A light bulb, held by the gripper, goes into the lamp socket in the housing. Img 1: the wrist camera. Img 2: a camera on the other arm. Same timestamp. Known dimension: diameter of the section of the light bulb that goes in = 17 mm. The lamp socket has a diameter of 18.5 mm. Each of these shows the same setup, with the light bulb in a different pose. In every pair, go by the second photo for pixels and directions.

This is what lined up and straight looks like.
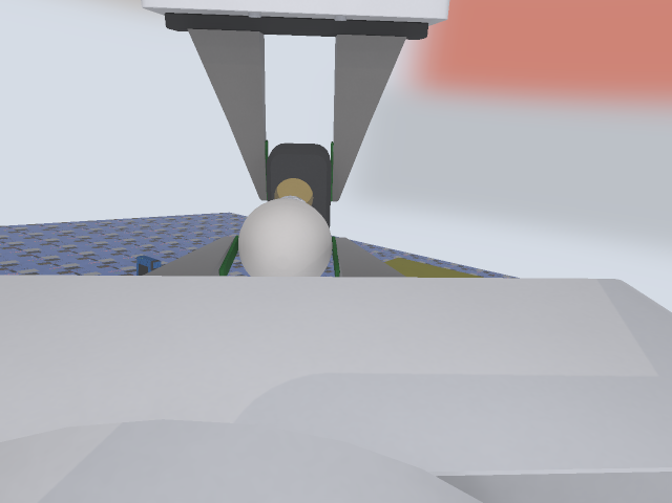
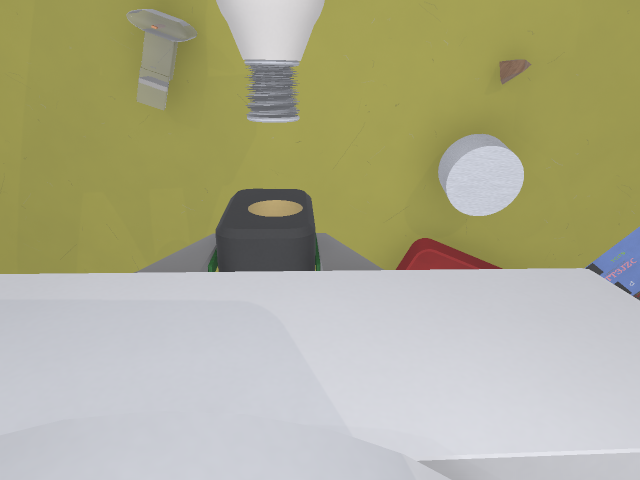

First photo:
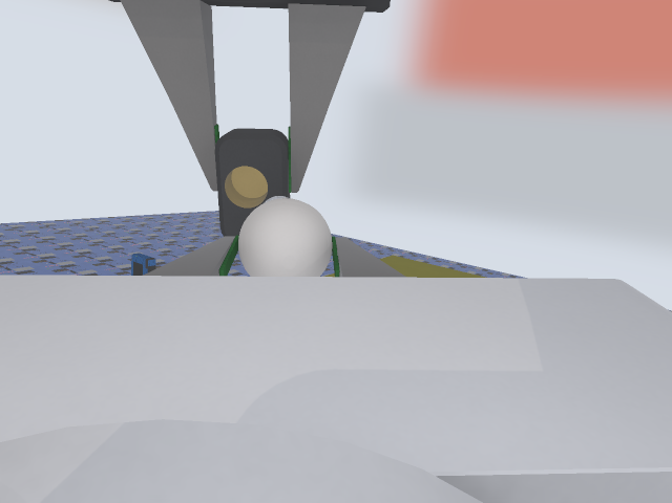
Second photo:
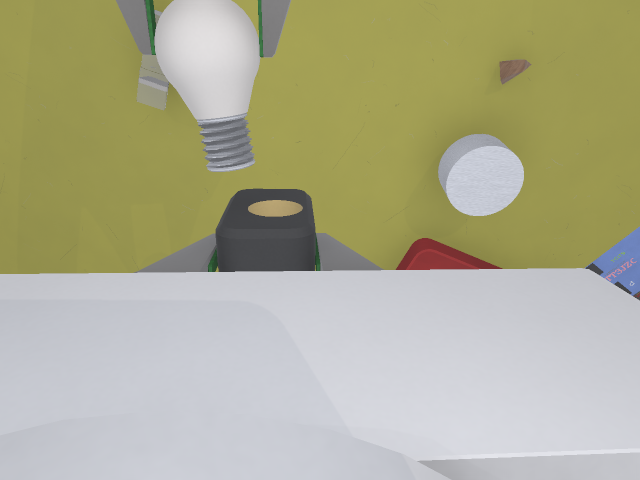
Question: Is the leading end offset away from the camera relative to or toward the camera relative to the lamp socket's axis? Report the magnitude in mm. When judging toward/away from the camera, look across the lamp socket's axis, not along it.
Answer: 9.8 mm away
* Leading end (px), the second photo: [231, 166]
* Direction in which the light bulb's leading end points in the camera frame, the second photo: [0.11, 0.92, 0.38]
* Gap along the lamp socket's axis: 12.3 mm
